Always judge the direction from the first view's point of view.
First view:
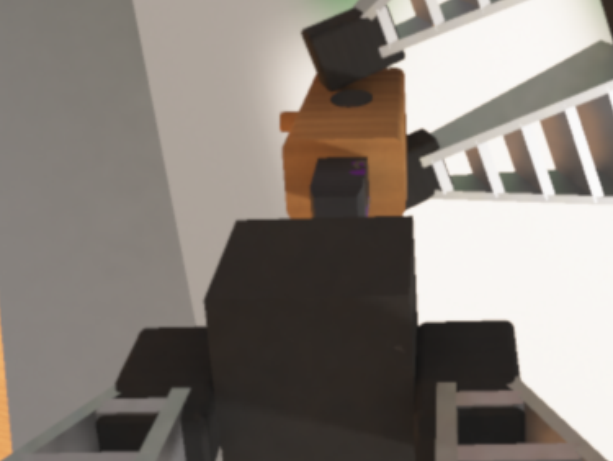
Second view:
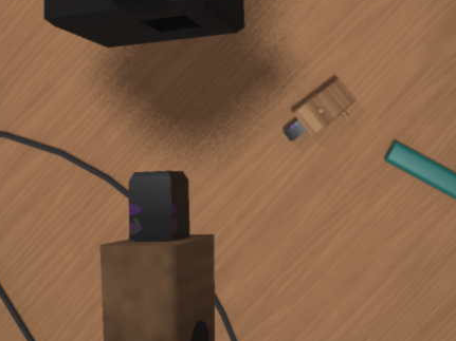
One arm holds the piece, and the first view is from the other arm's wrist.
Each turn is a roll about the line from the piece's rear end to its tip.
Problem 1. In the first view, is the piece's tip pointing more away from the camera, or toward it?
toward
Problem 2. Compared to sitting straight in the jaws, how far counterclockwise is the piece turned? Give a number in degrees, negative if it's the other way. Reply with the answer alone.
-17.1
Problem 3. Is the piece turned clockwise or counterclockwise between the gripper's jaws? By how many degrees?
clockwise, 17.1°
